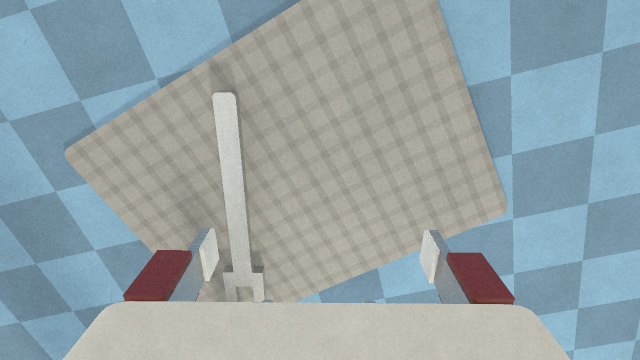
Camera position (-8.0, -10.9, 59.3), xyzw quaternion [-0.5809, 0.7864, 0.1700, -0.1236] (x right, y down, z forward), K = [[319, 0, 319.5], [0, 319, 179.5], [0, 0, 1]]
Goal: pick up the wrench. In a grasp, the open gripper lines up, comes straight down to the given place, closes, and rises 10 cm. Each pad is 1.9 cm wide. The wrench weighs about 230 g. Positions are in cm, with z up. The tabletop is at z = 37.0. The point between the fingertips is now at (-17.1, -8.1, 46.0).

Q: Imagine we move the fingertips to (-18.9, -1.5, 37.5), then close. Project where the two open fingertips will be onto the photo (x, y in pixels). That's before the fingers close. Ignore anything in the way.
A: (183, 217) and (312, 218)

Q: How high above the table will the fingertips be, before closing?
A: 0.5 cm

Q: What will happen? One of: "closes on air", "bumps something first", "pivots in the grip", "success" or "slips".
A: success

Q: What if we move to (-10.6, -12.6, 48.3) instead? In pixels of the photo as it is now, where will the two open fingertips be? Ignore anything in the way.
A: (239, 100) and (541, 102)

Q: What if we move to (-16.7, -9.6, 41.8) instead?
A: (258, 192) and (426, 193)

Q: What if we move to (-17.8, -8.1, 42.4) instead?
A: (239, 217) and (406, 219)

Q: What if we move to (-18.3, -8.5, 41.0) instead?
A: (253, 211) and (409, 212)
